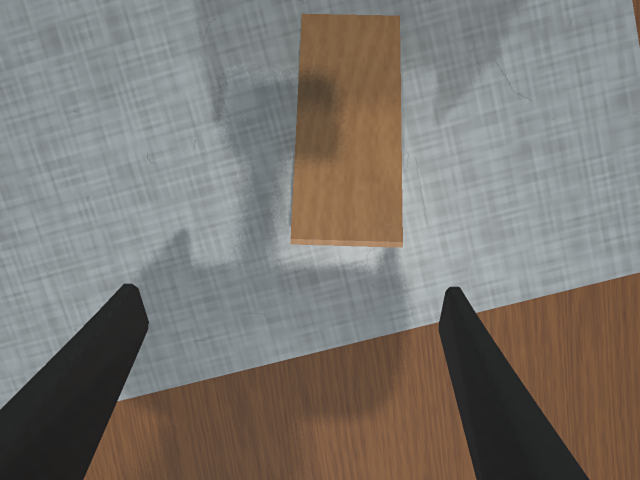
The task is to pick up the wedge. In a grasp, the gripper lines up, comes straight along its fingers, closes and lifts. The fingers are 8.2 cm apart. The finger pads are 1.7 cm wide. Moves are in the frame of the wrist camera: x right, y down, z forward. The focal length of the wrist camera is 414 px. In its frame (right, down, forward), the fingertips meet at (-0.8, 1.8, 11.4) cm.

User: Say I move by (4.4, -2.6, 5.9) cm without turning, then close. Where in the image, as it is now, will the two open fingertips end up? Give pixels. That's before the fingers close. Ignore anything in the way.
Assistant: (308, 220) and (506, 222)

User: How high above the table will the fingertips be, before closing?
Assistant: 0.8 cm

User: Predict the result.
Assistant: A finger hits the wedge on the way in.

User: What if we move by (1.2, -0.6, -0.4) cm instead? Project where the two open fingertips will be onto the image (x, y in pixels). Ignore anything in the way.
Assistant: (184, 283) and (492, 285)

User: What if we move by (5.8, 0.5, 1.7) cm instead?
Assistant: (348, 312) and (609, 315)

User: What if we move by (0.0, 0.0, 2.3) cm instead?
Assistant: (173, 294) and (421, 296)

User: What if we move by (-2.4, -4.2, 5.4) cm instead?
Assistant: (141, 181) and (343, 182)

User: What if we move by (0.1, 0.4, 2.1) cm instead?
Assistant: (172, 307) and (424, 309)

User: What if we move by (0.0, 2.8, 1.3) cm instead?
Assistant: (162, 388) and (428, 392)

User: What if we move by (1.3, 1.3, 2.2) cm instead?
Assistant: (213, 335) and (462, 338)
